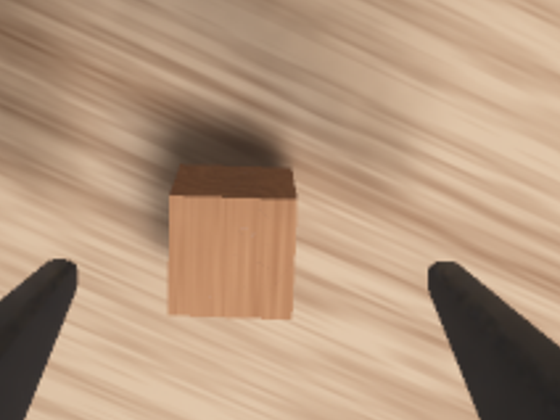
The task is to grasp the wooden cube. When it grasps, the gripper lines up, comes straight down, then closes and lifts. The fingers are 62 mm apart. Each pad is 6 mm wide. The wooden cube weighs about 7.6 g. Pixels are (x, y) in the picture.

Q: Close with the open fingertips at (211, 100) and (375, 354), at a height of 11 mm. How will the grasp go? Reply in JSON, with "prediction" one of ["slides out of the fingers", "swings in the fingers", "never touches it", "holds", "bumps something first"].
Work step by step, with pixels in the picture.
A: Way in: clear.
The fingers overlap it by 12 mm from their tips.
They meet a corner or a slope.
That's too steep for friction to hold.
Answer: {"prediction": "slides out of the fingers"}
